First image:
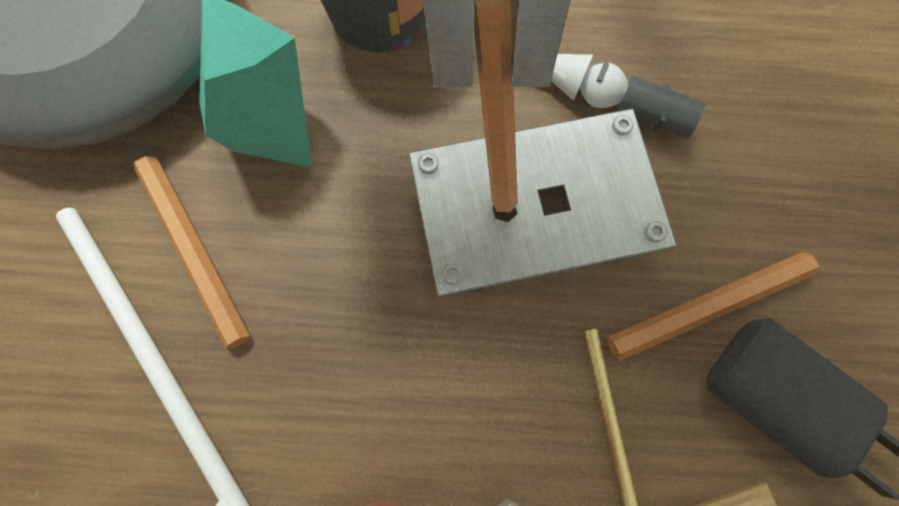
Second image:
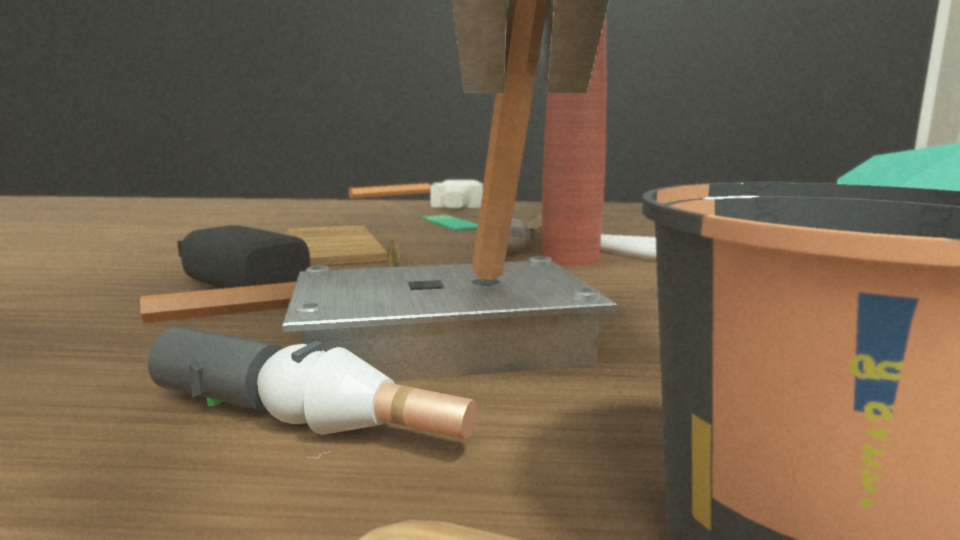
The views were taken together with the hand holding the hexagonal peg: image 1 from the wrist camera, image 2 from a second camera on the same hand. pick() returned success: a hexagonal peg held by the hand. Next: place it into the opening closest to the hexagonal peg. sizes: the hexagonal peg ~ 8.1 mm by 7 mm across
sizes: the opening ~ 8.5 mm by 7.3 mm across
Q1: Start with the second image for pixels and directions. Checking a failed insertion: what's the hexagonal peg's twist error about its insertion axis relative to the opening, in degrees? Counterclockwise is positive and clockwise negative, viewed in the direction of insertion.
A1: 8°
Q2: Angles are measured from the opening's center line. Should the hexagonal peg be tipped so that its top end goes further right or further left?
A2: left
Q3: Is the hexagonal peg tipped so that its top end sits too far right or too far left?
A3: right
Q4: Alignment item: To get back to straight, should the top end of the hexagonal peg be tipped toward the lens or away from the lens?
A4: The top end should be tipped 17° away from the lens.
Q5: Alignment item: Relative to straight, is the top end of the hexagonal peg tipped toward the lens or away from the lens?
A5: The top end is tipped 17° toward the lens.
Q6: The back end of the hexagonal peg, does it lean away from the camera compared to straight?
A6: No
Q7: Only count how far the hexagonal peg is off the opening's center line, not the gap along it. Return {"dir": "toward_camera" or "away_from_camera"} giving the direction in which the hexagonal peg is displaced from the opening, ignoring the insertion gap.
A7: {"dir": "toward_camera"}
